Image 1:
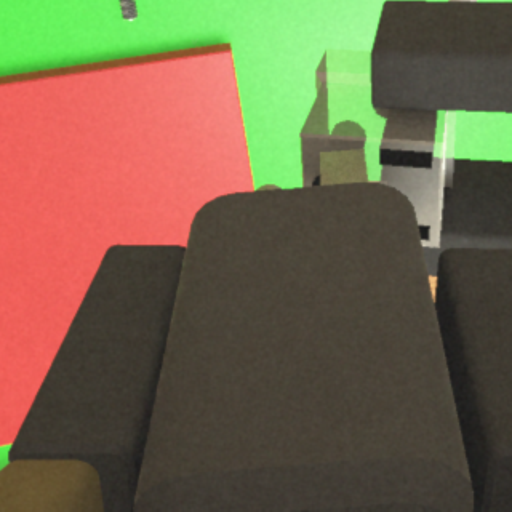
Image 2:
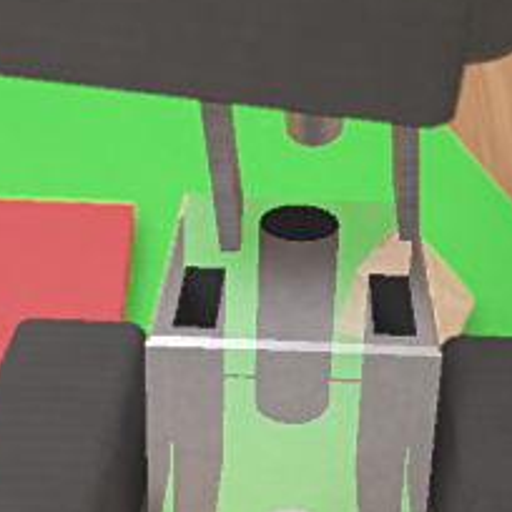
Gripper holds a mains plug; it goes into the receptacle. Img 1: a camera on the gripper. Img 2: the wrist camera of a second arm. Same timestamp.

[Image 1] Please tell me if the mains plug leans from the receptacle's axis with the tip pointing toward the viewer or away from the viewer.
Toward
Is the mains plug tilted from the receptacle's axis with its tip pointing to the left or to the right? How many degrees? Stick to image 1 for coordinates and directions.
Left, 14 degrees
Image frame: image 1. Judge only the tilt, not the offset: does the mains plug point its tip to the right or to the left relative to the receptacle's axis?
Left
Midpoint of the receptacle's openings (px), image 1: (370, 193)
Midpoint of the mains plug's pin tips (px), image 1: (310, 191)
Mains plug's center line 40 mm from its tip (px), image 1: (313, 461)
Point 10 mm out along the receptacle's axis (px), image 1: (360, 235)
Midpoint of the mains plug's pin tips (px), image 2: (317, 178)
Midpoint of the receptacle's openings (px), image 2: (297, 261)
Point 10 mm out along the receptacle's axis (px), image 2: (303, 130)
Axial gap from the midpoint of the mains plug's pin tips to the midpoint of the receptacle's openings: 2.5 mm
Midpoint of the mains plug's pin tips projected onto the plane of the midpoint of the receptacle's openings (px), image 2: (315, 207)
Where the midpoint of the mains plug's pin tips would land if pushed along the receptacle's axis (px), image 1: (313, 181)
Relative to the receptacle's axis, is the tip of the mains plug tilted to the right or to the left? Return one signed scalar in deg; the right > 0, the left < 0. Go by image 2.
+6
